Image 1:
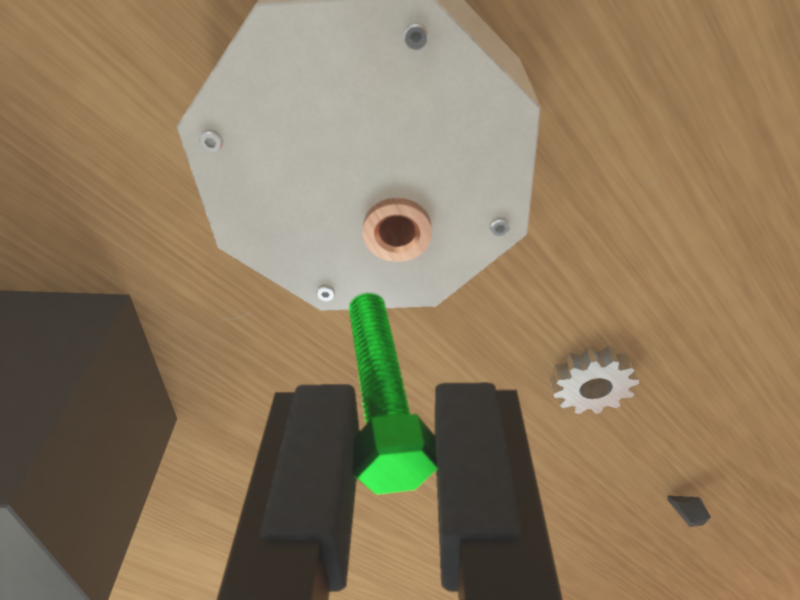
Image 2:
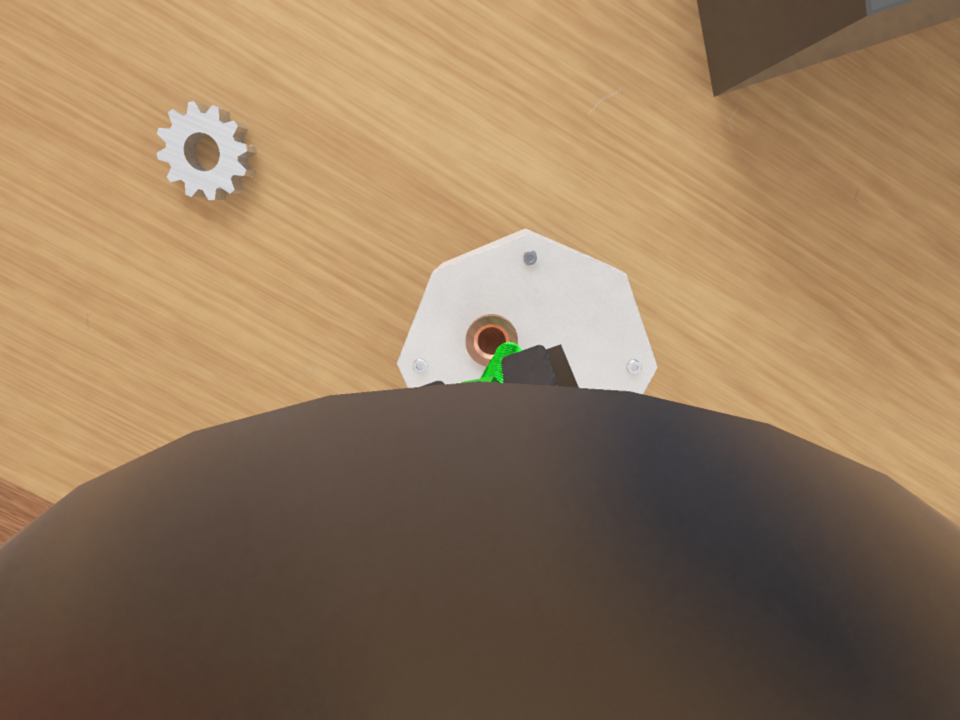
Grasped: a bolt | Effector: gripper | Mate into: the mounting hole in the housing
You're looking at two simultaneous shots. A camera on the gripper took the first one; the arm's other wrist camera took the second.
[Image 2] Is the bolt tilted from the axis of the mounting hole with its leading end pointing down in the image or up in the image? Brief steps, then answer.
Leading end at [509, 355]
10 mm back along its center line: [503, 368]
If it were straight, that would be at [510, 366]
The difference has a component of 2.4 px down in the image
At about 3.81 px/mm, that's 2.4 / 3.81 = 0.6 mm
Its back end leans asin(0.6 / 10) = 3° that way, so its leading end points up in the image
So: Up
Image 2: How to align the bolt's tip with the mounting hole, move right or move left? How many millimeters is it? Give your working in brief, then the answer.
Leading end at [509, 355], mounting hole at [491, 341]
Gap along the axis ≈ 25.4 mm
Pushed straight in, it lands at [508, 334]
Its miss has a component of 17.1 px right
Scale that way ≈ 3.17 px/mm
Offset = 17.1 / 3.17 = 5.4 mm
So: Left, 5.4 mm
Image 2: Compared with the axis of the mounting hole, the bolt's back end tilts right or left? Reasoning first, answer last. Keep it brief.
Leading end at [509, 355]
10 mm back along its center line: [503, 368]
If it were straight, that would be at [510, 366]
The difference has a component of 6.8 px left
At about 3.98 px/mm, that's 6.8 / 3.98 = 1.7 mm
Its back end leans asin(1.7 / 10) = 10° that way, so its leading end points right
So: Left
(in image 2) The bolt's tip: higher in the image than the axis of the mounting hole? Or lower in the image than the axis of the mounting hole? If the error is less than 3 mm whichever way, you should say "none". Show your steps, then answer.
Leading end at [509, 355], mounting hole at [491, 341]
Gap along the axis ≈ 25.4 mm
Pushed straight in, it lands at [508, 334]
Its miss has a component of 7.5 px up in the image
Scale that way ≈ 3.08 px/mm
Offset = 7.5 / 3.08 = 2.4 mm
So: none
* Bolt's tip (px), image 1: [366, 305]
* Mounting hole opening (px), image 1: [397, 234]
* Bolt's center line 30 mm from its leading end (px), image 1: [388, 422]
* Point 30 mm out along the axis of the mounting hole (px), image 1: [394, 319]
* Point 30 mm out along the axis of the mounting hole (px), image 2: [489, 369]
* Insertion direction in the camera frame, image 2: [0.04, -0.27, 0.96]
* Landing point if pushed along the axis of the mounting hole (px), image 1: [372, 235]
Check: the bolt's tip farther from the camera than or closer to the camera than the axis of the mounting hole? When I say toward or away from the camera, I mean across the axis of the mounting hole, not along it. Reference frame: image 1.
Farther
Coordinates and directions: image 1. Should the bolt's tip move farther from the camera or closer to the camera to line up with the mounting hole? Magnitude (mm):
Closer, 0.9 mm
